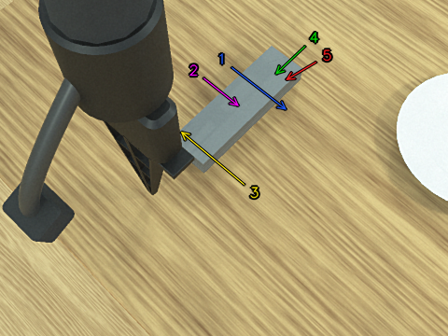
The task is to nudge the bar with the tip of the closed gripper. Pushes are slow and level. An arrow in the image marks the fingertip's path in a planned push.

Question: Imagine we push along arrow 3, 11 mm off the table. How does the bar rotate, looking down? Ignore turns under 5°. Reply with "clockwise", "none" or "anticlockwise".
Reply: clockwise
